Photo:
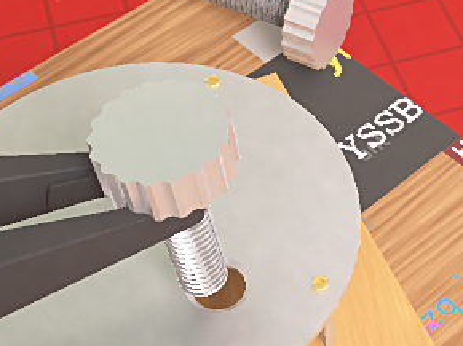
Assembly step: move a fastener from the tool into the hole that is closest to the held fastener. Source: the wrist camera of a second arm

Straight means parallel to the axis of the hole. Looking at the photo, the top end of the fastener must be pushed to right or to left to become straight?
right
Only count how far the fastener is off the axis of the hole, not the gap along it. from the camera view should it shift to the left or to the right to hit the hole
to the right
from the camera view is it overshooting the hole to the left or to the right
to the left
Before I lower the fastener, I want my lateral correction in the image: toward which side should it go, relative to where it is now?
The right.
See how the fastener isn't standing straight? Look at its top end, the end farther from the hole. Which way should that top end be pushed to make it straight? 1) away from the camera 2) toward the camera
2
